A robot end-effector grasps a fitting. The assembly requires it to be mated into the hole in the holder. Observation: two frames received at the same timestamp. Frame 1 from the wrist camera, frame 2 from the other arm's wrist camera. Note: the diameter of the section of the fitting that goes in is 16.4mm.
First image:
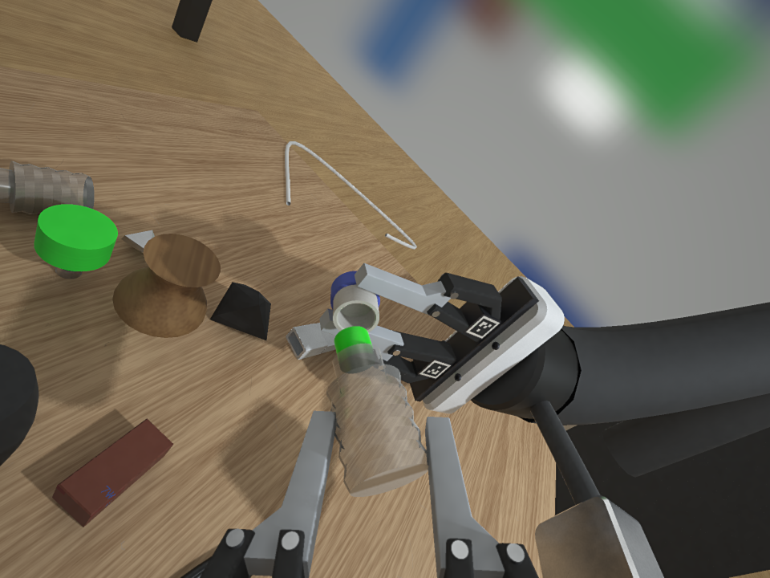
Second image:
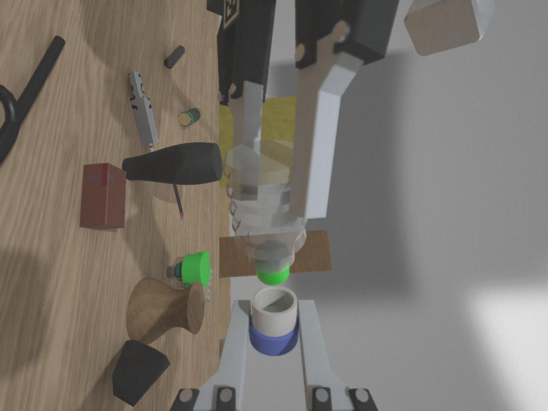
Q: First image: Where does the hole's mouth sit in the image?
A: (356, 318)

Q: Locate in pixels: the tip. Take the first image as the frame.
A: (350, 336)

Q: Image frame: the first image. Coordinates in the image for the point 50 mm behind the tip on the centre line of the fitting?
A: (379, 442)

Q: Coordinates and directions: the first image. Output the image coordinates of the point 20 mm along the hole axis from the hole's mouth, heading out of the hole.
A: (357, 347)

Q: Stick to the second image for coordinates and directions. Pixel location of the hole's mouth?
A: (274, 298)

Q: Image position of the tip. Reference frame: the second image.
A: (272, 272)

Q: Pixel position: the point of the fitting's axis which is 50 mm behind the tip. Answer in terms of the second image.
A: (267, 187)

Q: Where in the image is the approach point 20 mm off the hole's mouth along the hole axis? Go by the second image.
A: (275, 264)

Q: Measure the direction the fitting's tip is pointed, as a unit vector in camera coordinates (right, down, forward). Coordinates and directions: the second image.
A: [0.04, 0.83, 0.56]

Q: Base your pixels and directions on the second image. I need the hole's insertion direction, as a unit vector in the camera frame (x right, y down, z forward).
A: [-0.02, 0.95, 0.31]

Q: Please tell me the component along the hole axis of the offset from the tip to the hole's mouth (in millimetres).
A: 13.4 mm

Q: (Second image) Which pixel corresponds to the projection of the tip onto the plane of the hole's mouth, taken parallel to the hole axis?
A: (272, 295)

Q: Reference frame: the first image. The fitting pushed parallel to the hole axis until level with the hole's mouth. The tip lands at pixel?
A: (350, 317)

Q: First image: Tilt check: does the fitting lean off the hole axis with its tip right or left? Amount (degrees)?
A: left, 10.8°

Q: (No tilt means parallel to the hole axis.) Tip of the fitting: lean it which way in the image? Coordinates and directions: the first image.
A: Right

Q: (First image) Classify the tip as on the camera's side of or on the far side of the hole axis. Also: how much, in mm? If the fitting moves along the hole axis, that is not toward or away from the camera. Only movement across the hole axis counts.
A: camera's side, 0.8 mm

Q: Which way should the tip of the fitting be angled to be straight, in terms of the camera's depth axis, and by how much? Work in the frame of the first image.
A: Away from the camera, 12.1°

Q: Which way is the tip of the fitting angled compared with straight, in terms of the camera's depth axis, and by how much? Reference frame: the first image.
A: Toward the camera, 12.1°
